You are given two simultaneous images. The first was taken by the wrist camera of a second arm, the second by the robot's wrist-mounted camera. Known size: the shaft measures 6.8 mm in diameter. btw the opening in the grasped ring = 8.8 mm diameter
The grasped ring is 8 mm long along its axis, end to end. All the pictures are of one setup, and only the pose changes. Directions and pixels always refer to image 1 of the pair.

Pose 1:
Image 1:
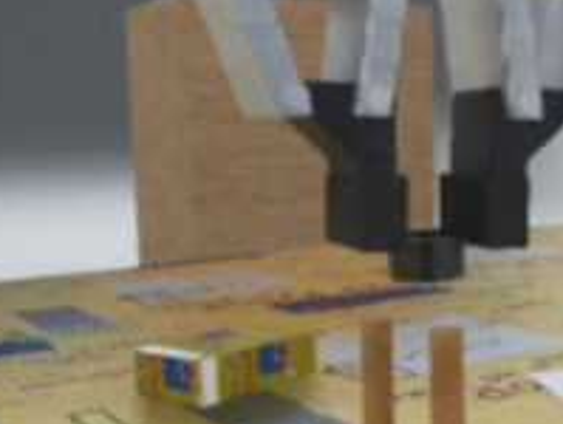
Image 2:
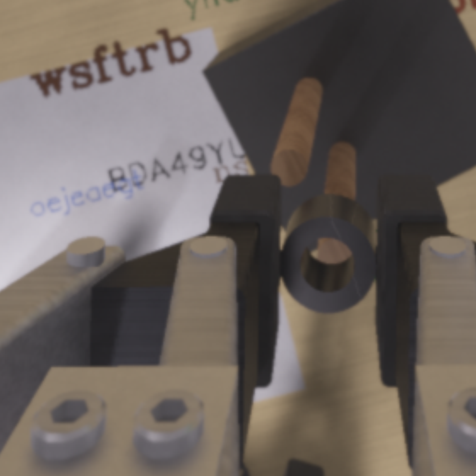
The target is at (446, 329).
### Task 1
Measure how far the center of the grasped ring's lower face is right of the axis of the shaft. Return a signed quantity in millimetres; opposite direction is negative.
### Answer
-3.4
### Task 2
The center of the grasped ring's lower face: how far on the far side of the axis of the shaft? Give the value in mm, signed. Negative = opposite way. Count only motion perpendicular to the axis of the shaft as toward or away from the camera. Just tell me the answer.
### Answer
7.2
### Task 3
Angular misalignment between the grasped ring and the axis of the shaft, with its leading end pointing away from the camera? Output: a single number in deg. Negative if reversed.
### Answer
2
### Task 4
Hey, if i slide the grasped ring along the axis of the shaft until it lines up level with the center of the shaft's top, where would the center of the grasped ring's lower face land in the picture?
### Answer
(428, 322)
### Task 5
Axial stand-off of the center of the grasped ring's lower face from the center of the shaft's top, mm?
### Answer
9.5 mm

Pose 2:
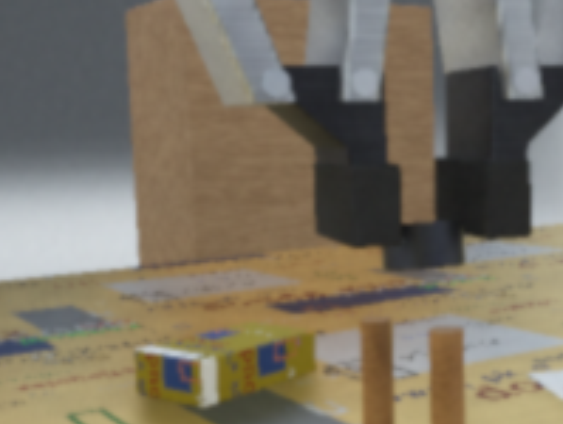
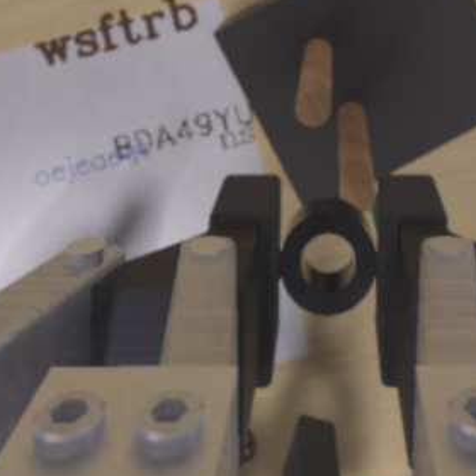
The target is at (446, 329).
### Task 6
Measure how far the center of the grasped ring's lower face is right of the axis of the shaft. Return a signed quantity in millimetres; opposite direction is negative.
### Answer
-3.9
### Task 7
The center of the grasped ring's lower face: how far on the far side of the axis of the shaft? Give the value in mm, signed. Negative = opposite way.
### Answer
-5.0
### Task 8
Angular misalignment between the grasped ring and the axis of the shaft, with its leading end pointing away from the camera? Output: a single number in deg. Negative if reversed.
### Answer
-7
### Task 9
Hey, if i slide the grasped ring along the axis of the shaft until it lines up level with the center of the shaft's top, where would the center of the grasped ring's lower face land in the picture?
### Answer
(425, 335)
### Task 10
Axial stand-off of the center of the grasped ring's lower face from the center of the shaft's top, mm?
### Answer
12.7 mm
